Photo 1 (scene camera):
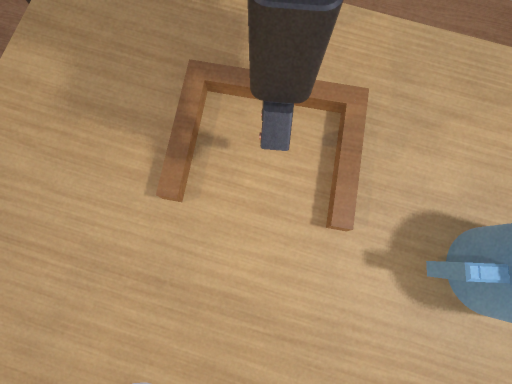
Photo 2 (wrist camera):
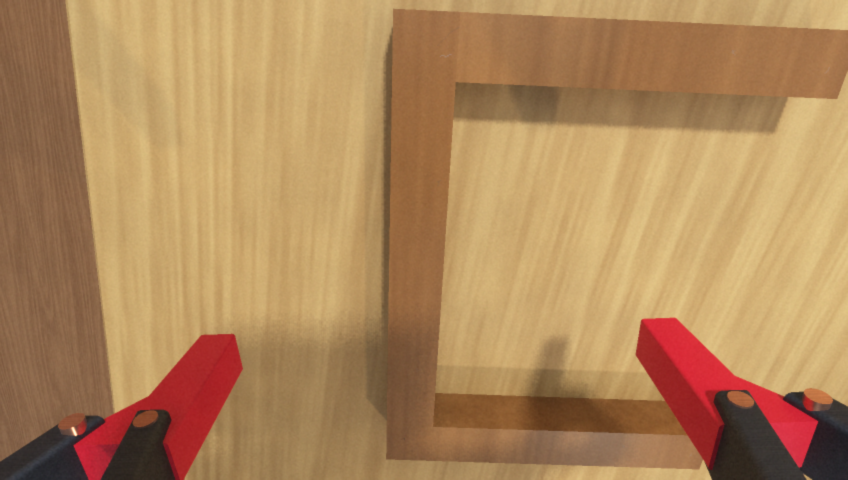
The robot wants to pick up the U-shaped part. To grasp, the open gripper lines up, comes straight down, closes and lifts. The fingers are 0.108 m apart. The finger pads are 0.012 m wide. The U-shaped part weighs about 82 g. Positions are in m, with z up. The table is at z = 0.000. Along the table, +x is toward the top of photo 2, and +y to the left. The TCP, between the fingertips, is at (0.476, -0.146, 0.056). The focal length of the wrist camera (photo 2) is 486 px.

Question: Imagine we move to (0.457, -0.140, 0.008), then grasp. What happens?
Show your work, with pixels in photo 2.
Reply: Open fingertips: (275, 315) and (561, 305)
Their height above the table: 0.008 m
Way in: clear.
The fingers overlap it by 0.012 m from their tips.
Width at the pads: 0.018 m
Once gripped, the pads press on it about 5° from head-on.
Weight: about 82 g
Center of mass: (518, 271), 0.041 m horizontally from the middle of where it's gripped
The pads can hold that.
Answer: It's held firmly, and lifts cleanly.
